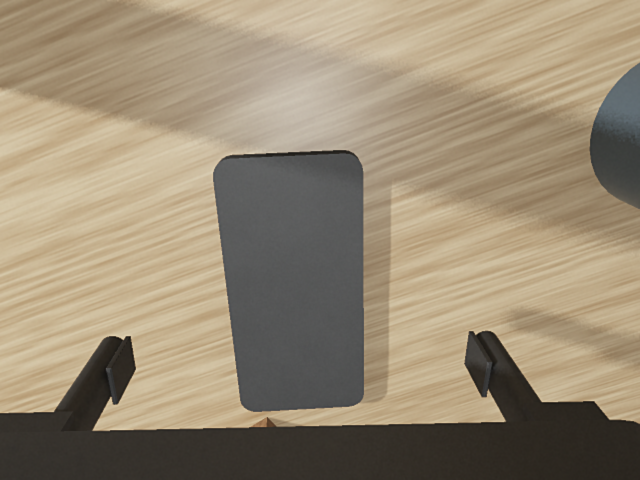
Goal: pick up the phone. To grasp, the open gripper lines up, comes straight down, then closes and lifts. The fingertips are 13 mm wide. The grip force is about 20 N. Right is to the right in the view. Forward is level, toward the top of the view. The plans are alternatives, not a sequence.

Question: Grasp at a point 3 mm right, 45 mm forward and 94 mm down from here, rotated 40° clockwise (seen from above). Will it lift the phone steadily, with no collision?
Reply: No

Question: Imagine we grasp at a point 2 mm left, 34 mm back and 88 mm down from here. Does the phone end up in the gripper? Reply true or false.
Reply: false

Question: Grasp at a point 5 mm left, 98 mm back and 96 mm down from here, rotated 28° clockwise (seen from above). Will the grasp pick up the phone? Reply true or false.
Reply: false

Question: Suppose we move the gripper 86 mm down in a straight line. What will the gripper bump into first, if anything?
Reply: Nothing

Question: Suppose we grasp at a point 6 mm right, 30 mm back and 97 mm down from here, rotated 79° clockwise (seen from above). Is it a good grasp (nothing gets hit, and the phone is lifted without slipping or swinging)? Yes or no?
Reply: No

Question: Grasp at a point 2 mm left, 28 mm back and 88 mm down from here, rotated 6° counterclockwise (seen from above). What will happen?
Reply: The fingers miss it, and close on air.

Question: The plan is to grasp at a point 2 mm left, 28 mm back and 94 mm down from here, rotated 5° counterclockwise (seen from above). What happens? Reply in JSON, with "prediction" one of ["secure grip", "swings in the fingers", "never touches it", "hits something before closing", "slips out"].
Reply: {"prediction": "secure grip"}

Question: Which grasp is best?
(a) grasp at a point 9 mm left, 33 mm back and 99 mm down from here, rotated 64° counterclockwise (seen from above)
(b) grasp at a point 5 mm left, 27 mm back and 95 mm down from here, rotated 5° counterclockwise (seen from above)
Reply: (b)
